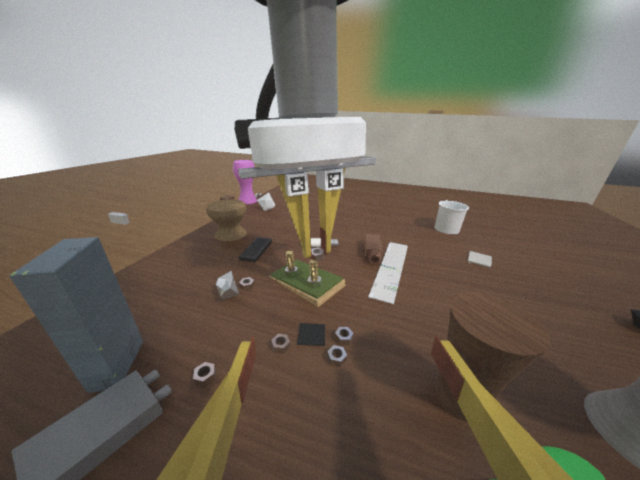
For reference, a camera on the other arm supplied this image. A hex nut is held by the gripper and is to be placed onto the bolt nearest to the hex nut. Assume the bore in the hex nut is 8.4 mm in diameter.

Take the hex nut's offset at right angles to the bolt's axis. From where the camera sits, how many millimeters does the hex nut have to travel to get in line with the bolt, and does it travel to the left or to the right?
4.2 mm, to the left
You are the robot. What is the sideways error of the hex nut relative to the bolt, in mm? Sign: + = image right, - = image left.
+4.2 mm
